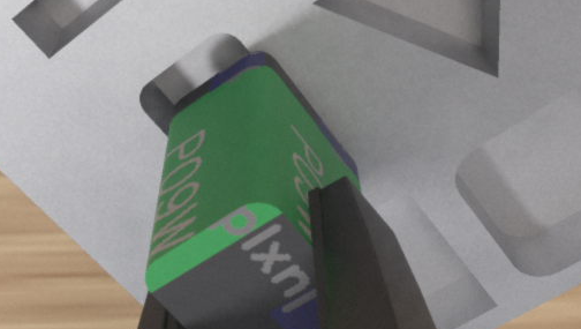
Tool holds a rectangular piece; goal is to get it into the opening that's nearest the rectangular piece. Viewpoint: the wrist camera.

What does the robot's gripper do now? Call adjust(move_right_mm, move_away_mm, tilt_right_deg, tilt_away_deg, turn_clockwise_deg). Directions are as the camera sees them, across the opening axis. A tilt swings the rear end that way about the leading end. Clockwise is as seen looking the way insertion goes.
adjust(-6.8, -2.8, 0, 0, -1)
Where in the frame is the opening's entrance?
(234, 127)
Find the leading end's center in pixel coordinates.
(266, 144)
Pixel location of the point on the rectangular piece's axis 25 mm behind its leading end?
(267, 205)
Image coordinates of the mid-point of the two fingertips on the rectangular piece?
(268, 254)
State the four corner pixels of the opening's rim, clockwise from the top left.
(129, 96), (226, 23), (336, 157), (242, 218)
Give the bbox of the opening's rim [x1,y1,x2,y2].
[129, 23, 336, 218]
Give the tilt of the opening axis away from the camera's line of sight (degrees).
27°
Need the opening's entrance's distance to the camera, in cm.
20.2 cm
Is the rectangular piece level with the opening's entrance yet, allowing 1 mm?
No
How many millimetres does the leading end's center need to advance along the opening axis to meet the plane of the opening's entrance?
2.7 mm
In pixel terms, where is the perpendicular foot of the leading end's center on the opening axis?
(234, 133)
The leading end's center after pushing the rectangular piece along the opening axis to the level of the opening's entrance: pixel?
(266, 138)
